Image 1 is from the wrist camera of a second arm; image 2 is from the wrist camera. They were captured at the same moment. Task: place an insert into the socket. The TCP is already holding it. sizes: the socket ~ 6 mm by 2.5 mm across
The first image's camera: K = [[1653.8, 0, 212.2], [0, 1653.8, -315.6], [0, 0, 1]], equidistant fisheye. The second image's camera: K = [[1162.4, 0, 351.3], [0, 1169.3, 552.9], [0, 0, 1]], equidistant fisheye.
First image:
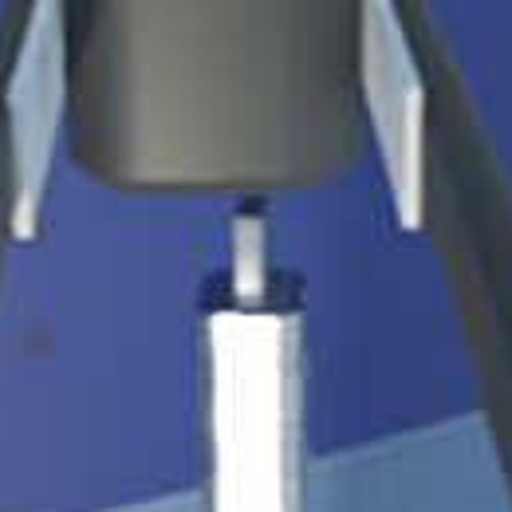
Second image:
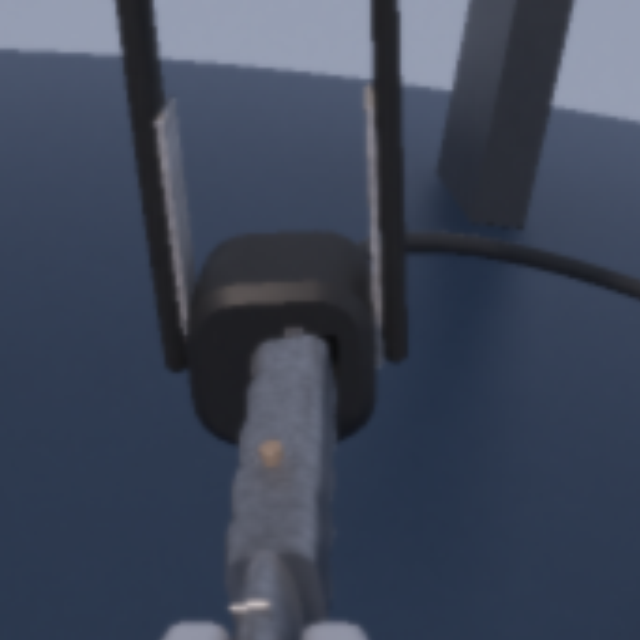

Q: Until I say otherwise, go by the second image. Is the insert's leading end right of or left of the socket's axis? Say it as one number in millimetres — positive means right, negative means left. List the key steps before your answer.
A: Leading end at (298, 348), socket at (328, 357)
Gap along the axis ≈ 2.9 mm
Pushed straight in, it lands at (299, 337)
Its miss has a component of 30.6 px left
Scale that way ≈ 8.24 px/mm
Offset = 30.6 / 8.24 = 3.7 mm
Final answer: -3.7
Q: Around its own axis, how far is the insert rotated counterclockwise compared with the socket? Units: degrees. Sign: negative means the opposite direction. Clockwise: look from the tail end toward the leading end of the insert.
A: 7
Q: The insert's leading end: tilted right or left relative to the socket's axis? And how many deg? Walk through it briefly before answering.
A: Leading end at (298, 348)
50 mm back along its center line: (274, 620)
If it were straight, that would be at (273, 620)
The difference has a component of 1.1 px right
At about 12.05 px/mm, that's 1.1 / 12.05 = 0.1 mm
Its tail end leans asin(0.1 / 50) = 0° that way
Final answer: 0°
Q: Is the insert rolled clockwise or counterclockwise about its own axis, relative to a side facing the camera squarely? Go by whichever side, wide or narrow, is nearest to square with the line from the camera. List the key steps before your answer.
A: Across its leading end, its midline runs from (288, 349) to (307, 346)
Square to the camera, that would run from (288, 347) to (307, 348)
So it's rolled about 16° counterclockwise
Final answer: counterclockwise
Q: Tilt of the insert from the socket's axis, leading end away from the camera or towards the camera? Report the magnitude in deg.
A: 0°
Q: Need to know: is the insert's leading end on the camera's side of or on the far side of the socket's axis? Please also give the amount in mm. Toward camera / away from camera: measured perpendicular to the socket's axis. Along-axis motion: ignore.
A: camera's side, 2.4 mm
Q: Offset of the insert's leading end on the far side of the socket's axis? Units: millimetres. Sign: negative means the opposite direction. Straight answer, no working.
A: -2.4
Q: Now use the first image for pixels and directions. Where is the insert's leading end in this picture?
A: (250, 206)
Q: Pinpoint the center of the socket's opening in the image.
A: (290, 159)
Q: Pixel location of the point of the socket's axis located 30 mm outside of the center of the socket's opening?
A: (294, 477)
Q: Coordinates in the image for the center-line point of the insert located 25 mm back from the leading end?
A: (255, 475)
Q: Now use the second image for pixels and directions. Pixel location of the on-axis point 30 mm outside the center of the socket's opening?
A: (322, 494)
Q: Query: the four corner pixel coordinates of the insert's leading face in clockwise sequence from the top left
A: (284, 328), (302, 325), (311, 367), (293, 370)
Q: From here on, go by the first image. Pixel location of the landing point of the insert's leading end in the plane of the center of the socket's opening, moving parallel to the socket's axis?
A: (249, 172)
